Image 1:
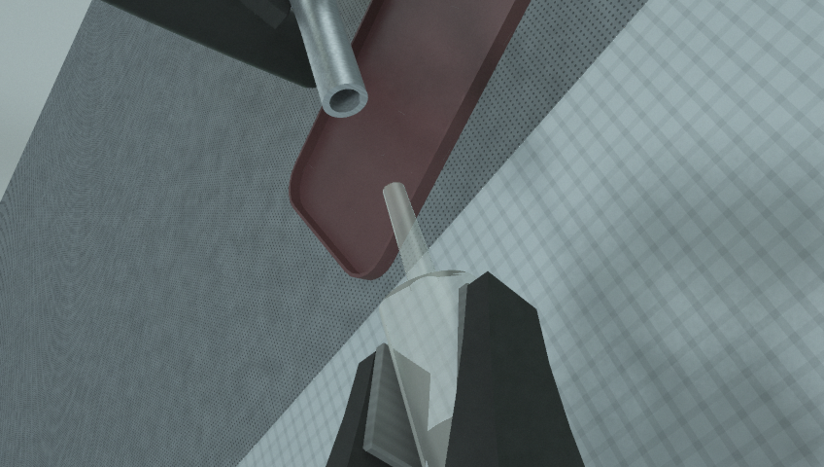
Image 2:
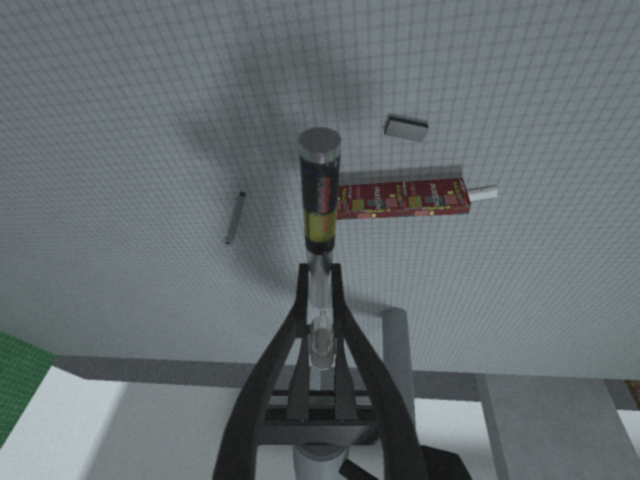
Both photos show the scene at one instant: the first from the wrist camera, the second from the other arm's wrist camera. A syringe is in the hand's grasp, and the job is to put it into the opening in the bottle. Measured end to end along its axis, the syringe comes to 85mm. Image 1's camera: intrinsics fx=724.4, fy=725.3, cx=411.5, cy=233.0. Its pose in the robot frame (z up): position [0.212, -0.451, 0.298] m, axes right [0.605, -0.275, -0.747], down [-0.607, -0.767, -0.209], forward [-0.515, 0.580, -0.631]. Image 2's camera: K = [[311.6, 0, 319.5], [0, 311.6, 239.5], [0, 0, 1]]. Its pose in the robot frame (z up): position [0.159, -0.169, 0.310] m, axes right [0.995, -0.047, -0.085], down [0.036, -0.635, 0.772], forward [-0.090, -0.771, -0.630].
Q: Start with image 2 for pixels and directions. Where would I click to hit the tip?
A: [323, 312]
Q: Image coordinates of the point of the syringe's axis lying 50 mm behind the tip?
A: [322, 339]
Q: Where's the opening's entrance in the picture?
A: [319, 301]
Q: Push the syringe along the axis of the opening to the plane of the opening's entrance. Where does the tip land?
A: [323, 296]
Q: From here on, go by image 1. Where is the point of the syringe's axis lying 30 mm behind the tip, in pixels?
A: [438, 326]
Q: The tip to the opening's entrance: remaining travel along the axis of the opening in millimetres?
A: 24.0 mm
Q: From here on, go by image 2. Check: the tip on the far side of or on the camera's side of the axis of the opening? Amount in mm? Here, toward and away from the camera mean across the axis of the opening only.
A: Far side, 3.5 mm
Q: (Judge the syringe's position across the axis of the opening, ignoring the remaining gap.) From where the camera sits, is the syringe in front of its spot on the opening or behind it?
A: behind
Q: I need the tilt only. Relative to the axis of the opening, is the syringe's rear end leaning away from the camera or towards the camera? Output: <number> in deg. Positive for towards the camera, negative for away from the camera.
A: 1
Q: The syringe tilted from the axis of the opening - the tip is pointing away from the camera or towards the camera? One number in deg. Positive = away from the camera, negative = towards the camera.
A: 1
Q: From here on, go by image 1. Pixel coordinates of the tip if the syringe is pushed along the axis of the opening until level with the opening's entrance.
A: [363, 100]
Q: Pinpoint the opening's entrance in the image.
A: [345, 100]
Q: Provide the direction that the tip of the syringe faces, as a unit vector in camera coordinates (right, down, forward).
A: [-0.27, -0.80, 0.54]
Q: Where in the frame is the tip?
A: [393, 189]
